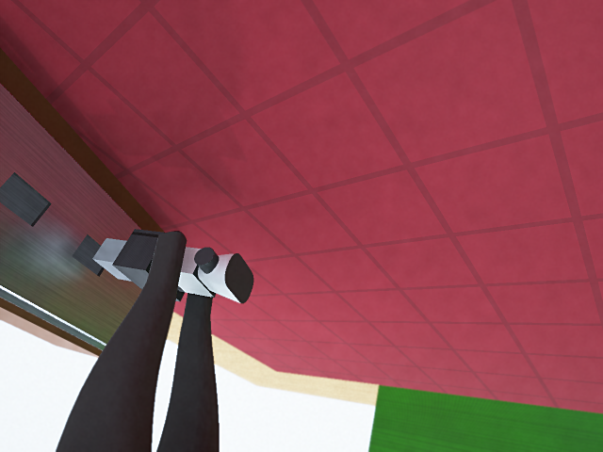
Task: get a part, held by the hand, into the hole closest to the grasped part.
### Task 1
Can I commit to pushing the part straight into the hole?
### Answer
Yes. It's lined up and straight, so slide it straight in.
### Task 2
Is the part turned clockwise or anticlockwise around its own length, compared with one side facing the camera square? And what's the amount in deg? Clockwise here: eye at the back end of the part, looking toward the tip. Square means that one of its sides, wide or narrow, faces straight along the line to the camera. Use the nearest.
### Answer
clockwise, 24.5°
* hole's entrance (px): [93, 256]
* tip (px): [111, 258]
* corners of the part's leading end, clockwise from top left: [105, 239], [127, 258], [116, 277], [92, 258]
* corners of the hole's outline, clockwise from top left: [87, 234], [112, 255], [99, 276], [71, 256]
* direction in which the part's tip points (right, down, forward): [-0.93, -0.09, 0.35]
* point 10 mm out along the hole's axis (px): [114, 259]
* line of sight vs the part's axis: 43.7°
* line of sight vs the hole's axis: 41.6°
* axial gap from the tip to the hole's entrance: 8.6 mm
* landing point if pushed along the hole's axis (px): [93, 256]
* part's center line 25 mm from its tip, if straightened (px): [166, 267]
